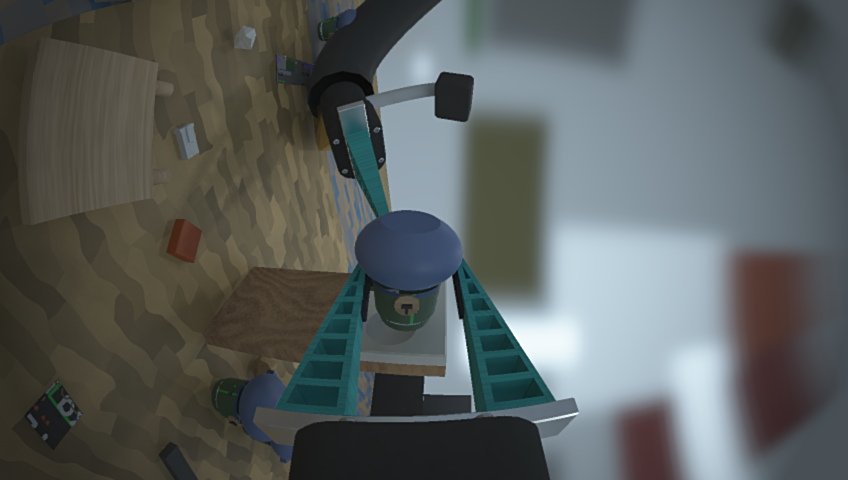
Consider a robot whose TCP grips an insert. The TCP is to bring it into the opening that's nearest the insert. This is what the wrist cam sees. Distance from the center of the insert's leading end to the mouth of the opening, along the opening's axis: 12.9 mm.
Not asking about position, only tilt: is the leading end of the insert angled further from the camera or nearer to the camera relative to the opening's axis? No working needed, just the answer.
Nearer
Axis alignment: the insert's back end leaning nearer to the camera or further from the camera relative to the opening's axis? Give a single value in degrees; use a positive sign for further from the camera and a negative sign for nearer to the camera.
3
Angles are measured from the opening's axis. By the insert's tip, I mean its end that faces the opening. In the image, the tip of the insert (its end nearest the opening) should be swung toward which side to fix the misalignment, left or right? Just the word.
right
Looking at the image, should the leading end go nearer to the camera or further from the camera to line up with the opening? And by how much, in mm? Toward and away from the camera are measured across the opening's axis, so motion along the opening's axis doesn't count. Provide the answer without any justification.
Further, 6 mm
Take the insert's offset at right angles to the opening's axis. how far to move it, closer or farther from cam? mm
farther, 6 mm
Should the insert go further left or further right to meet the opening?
left
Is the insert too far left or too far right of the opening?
right
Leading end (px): [404, 315]
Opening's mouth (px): [391, 326]
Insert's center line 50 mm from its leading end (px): [410, 221]
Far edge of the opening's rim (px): [390, 309]
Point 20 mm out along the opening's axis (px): [388, 297]
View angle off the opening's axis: 45°
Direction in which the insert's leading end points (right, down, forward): [-0.08, 0.90, 0.43]
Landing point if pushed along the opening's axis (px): [405, 333]
